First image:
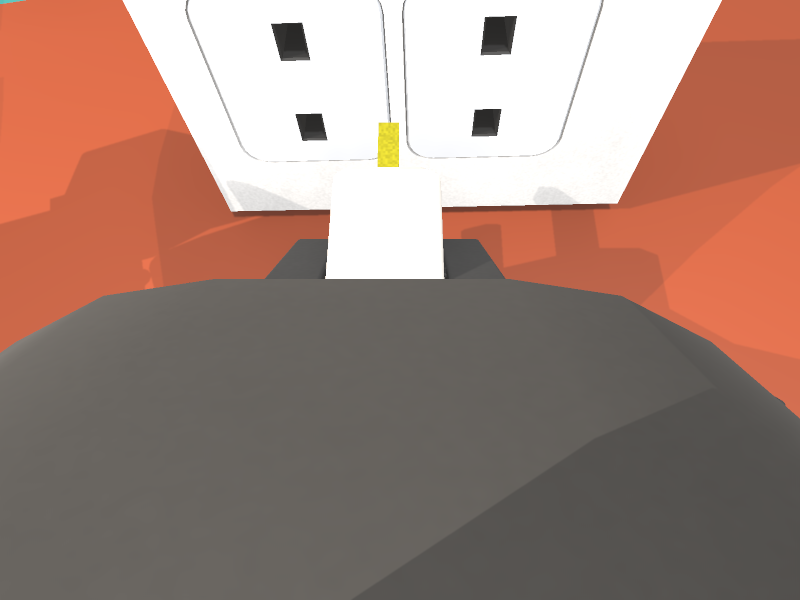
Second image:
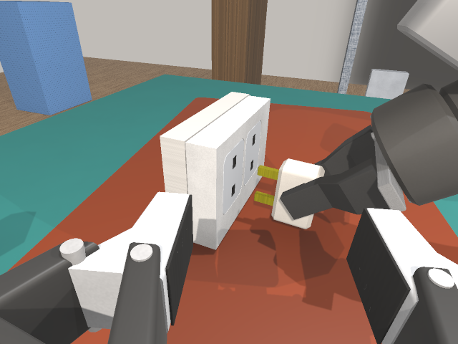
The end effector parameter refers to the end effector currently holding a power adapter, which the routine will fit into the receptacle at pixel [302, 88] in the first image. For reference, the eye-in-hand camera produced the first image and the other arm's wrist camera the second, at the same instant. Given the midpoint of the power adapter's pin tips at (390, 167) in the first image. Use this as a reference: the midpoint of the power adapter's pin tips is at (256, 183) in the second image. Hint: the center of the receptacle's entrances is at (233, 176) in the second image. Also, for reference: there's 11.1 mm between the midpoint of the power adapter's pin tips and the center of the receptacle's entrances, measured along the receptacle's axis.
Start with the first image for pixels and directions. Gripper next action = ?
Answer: Move the power adapter 19.7 mm left and 9.3 mm towards the camera. Then push it straight in.
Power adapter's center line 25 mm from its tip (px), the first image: (388, 267)
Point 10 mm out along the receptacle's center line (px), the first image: (298, 123)
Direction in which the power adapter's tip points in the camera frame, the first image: [0.00, -0.90, 0.44]
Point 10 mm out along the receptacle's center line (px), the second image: (247, 179)
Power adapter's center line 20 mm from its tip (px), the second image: (283, 190)
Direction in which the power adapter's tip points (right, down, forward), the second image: [-0.92, -0.24, 0.31]
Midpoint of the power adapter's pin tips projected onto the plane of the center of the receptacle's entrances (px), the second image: (242, 179)
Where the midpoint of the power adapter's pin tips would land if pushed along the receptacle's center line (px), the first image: (390, 130)
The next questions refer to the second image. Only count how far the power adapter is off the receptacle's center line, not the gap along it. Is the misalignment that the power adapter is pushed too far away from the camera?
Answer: Yes
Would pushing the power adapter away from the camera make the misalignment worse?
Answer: Yes
